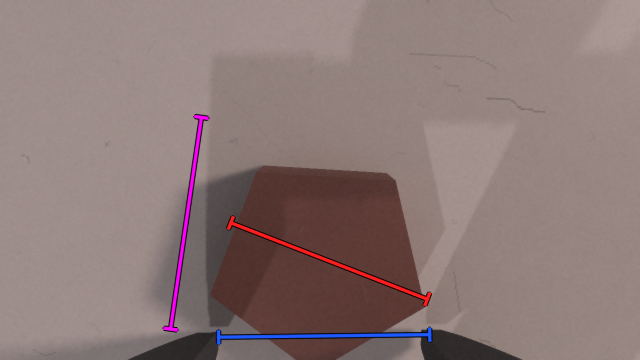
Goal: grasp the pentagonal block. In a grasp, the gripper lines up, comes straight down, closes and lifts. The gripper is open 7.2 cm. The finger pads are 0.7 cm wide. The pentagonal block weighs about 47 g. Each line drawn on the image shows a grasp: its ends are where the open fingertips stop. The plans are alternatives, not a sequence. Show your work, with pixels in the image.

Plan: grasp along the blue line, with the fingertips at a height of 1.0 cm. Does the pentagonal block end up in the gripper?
Open fingertips: [218, 337] and [429, 334]
Way in: clear.
The fingers overlap it by 0.7 cm from their tips.
They meet a corner or a slope.
That's too steep for friction to hold.
Answer: No

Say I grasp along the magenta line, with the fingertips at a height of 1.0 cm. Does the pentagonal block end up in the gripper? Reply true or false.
Open fingertips: [170, 329] and [201, 117]
Way in: clear.
Between the pads: nothing. They close 0.9 cm to the side of it.
Answer: false
